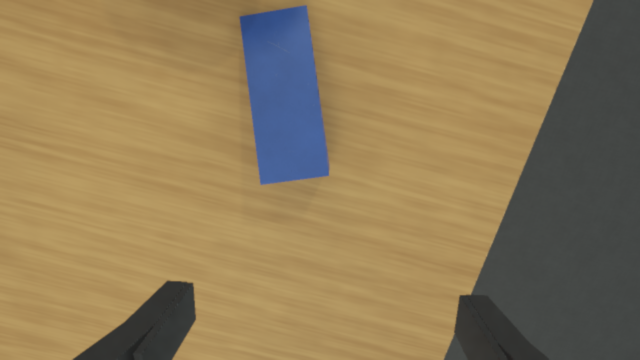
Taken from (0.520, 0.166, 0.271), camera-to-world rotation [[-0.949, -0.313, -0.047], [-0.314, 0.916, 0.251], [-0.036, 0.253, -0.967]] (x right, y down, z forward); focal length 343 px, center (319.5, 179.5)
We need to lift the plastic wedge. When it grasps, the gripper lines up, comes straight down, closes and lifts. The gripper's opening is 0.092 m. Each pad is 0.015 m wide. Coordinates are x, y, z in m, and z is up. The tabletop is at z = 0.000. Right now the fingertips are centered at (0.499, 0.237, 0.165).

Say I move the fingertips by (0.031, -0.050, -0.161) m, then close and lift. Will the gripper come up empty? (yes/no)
no

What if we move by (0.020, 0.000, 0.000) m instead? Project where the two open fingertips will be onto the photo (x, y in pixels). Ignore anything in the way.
(140, 285) and (402, 297)

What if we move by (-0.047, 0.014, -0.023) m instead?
(312, 329) and (526, 339)

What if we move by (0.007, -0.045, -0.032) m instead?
(232, 159) and (457, 168)

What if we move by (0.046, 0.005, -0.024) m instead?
(108, 244) and (327, 254)

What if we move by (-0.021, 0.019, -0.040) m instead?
(259, 298) and (451, 307)

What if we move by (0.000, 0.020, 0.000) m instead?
(183, 346) and (433, 358)
